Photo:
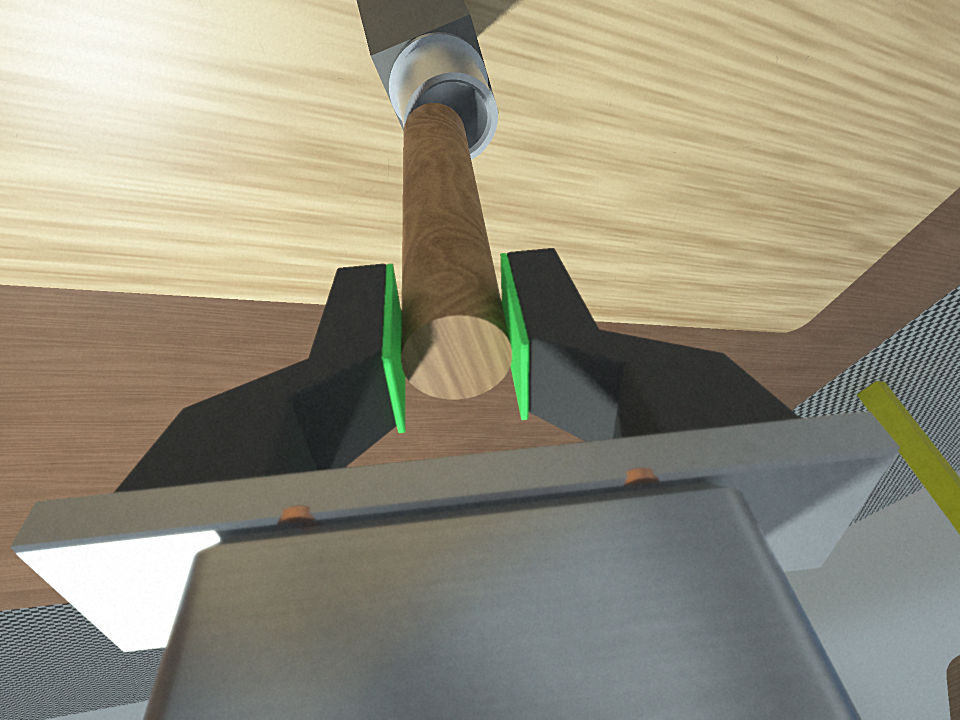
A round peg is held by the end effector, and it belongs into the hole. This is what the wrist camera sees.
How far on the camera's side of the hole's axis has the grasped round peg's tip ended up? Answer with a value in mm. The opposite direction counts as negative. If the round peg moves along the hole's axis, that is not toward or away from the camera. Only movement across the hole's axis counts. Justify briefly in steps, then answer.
Tip at [434, 134], hole at [451, 121]
Gap along the axis ≈ 3.1 mm
Pushed straight in, it lands at [432, 130]
Its miss has a component of 1.2 px farther from the camera
Scale that way ≈ 3.22 px/mm
Offset = 1.2 / 3.22 = 0.4 mm
Final answer: -0.4
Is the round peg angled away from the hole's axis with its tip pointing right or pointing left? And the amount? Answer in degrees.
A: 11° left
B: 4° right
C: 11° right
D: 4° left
B
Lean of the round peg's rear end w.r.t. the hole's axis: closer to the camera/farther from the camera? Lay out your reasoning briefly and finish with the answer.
If it were straight, the round peg would be seen about 28° from end-on
It's seen about 20° from end-on
Its rear end leans 28 - 20 = 8° closer to the camera, so its tip points farther from the camera
Final answer: Closer
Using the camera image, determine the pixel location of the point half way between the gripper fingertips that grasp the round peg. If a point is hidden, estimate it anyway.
[450, 296]
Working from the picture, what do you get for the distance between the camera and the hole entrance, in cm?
18.5 cm
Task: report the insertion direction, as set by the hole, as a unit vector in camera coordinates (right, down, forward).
[-0.21, -0.73, 0.66]
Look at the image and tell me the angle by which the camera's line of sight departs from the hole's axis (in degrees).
27°
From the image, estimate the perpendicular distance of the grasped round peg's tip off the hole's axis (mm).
6.1 mm
